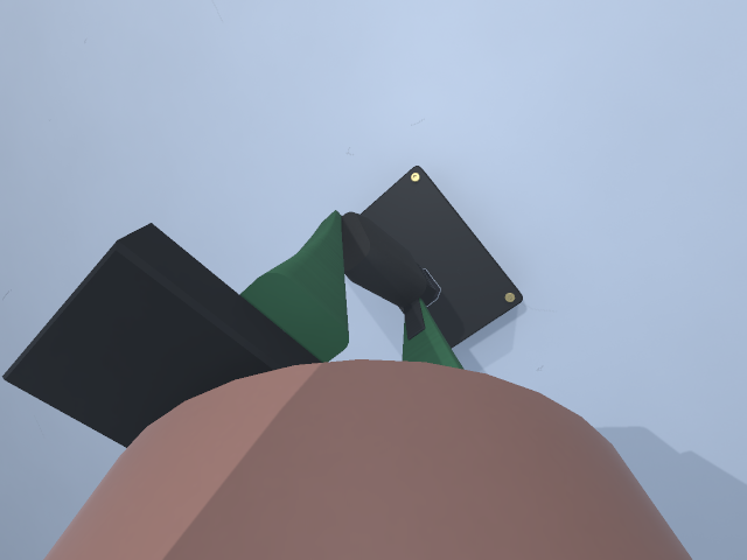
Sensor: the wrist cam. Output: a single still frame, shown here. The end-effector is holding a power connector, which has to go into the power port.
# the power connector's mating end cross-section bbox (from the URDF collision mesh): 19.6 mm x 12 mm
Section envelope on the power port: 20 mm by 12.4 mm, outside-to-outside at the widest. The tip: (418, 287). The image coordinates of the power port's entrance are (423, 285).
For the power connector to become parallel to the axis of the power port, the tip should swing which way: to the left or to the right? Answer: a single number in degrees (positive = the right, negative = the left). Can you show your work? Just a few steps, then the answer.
Tip at (418, 287)
30 mm back along its center line: (379, 261)
If it were straight, that would be at (402, 297)
The difference has a component of 26.9 px to the left
At about 2.73 px/mm, that's 26.9 / 2.73 = 9.9 mm
Its rear end leans asin(9.9 / 30) = 19° that way, so its tip points to the right
Answer: -19
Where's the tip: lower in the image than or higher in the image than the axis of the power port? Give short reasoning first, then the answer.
Tip at (418, 287), power port at (423, 285)
Gap along the axis ≈ 42.0 mm
Pushed straight in, it lands at (432, 278)
Its miss has a component of 7.8 px toward the top of the picture
Scale that way ≈ 1.82 px/mm
Offset = 7.8 / 1.82 = 4.3 mm
Answer: higher
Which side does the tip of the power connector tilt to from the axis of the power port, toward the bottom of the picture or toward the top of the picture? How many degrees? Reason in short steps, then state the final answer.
Tip at (418, 287)
30 mm back along its center line: (379, 261)
If it were straight, that would be at (402, 297)
The difference has a component of 34.6 px toward the top of the picture
At about 2.81 px/mm, that's 34.6 / 2.81 = 12.3 mm
Its rear end leans asin(12.3 / 30) = 24° that way, so its tip points toward the bottom of the picture
Answer: 24 degrees down
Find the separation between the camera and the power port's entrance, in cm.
19.2 cm
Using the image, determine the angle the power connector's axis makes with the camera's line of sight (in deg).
35
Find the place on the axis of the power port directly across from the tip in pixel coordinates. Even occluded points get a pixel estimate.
(407, 296)
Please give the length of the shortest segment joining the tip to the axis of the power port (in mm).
6.4
